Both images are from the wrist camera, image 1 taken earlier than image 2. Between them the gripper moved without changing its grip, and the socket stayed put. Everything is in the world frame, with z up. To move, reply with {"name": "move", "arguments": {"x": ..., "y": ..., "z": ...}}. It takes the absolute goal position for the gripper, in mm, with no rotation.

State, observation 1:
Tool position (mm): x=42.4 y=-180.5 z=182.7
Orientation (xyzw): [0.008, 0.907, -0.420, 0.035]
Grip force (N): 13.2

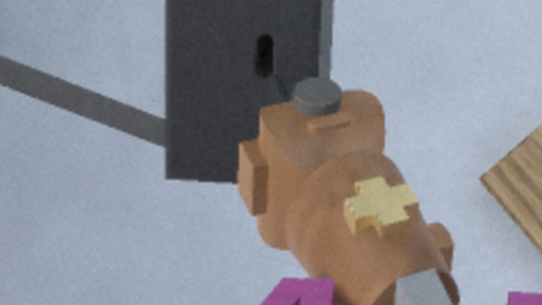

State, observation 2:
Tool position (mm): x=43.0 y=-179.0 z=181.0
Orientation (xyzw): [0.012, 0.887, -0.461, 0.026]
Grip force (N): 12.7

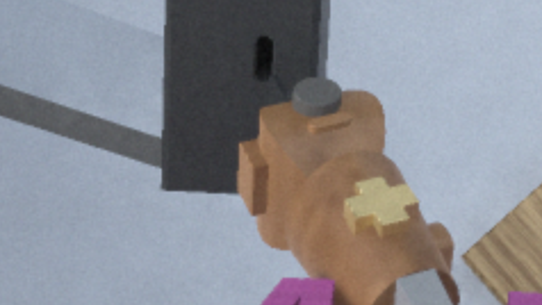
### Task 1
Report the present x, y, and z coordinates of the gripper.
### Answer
x=43.0 y=-179.0 z=181.0
